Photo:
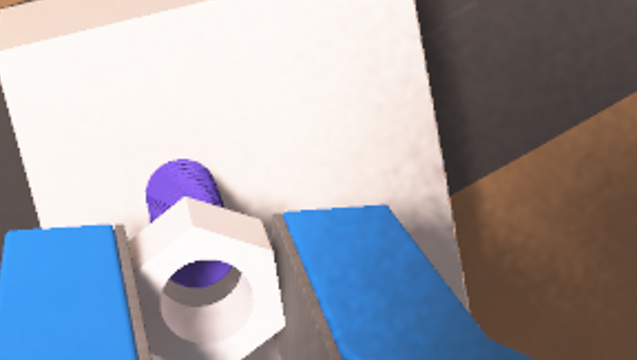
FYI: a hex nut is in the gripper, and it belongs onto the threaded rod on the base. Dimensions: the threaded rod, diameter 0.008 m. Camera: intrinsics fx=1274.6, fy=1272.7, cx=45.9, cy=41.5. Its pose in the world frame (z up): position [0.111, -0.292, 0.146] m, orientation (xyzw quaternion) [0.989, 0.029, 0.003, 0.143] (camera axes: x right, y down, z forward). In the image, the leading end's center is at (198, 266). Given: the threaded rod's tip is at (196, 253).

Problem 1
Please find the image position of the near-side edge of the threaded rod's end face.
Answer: (188, 218)

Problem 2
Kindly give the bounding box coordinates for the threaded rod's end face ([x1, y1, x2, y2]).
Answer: [157, 217, 236, 289]

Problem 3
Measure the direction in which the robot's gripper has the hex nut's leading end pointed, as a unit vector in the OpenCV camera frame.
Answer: [0.00, -0.28, 0.96]

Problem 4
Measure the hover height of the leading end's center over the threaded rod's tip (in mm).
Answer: 4.8

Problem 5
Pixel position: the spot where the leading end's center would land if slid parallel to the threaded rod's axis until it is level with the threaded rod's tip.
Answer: (192, 244)

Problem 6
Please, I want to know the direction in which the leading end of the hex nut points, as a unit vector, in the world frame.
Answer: [0.00, 0.00, -1.00]

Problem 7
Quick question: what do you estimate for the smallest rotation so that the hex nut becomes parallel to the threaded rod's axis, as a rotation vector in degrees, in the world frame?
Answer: [0, 0, 0]

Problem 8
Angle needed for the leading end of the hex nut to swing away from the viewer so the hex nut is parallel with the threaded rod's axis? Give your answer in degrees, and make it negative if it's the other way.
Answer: 0

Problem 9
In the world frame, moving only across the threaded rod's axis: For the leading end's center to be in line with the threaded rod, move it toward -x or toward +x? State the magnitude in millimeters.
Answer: 0.5 mm +x

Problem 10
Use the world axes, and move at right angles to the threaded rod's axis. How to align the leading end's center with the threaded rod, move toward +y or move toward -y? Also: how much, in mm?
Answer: 1.0 mm -y

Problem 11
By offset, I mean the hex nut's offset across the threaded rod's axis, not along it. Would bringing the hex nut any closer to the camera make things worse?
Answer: Yes
